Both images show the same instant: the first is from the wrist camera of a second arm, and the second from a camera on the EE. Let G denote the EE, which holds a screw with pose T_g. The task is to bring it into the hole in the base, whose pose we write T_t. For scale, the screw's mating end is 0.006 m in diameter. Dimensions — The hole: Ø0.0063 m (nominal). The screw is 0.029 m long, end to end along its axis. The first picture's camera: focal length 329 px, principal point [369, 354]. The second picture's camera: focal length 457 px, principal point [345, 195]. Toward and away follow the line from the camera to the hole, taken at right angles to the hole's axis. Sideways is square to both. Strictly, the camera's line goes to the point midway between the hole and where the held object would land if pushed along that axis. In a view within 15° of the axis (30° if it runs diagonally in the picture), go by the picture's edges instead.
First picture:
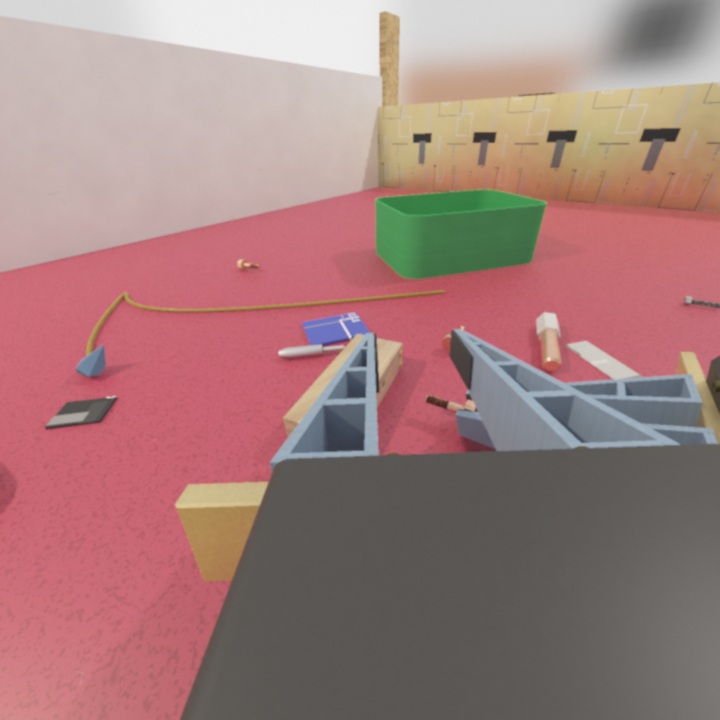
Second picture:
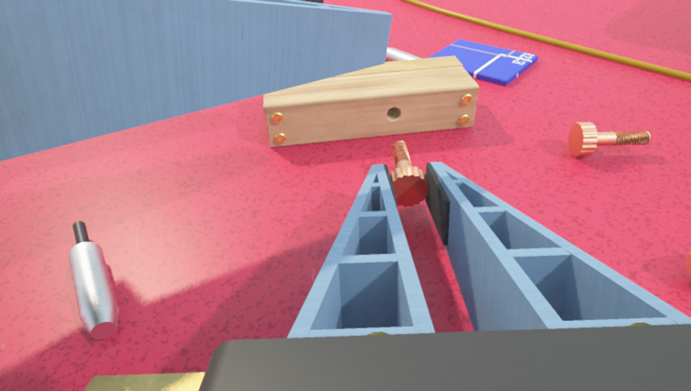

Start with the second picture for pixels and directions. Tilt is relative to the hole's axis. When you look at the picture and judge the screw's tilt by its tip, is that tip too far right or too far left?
The tip is too far right.

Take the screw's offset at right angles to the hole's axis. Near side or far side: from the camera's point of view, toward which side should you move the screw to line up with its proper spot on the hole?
Far side

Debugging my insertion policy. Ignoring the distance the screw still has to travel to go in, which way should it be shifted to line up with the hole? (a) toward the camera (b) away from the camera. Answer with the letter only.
b

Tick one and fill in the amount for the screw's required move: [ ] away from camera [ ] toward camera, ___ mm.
Away from camera, 3.1 mm

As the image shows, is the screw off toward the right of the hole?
No

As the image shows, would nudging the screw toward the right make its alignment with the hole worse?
No

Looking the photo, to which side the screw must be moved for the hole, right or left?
Right
